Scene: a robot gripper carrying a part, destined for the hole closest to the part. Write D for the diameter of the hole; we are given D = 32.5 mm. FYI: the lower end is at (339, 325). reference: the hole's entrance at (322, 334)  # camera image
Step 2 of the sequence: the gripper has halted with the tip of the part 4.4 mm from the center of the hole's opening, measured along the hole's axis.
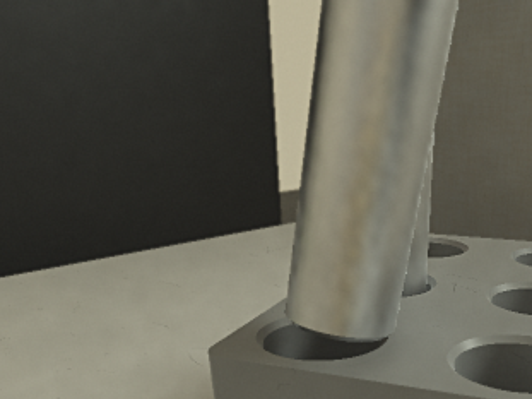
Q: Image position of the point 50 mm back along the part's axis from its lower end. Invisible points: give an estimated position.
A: (371, 117)

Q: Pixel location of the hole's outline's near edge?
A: (322, 357)

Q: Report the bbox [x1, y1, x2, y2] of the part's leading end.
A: [290, 310, 388, 341]

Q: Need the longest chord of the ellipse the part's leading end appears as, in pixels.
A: 98 px

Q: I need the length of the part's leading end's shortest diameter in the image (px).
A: 28 px

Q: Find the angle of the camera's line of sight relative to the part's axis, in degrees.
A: 74°

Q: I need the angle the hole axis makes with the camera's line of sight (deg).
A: 69°

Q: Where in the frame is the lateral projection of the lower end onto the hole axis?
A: (321, 319)

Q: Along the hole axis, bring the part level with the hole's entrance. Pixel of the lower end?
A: (339, 340)

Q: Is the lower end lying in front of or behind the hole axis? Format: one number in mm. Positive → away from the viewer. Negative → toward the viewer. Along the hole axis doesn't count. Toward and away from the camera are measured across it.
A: -5

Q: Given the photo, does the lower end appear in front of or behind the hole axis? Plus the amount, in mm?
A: In front, 5 mm

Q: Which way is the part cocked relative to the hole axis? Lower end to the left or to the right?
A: Left

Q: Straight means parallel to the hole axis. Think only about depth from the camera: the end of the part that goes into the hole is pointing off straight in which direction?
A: Toward the camera

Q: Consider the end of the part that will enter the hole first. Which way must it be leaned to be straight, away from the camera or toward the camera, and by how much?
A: Away from the camera, 3°

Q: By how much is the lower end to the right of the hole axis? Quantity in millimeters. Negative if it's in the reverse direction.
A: 5

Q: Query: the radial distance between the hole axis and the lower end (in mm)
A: 7 mm

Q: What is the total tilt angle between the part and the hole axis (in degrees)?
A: 10°
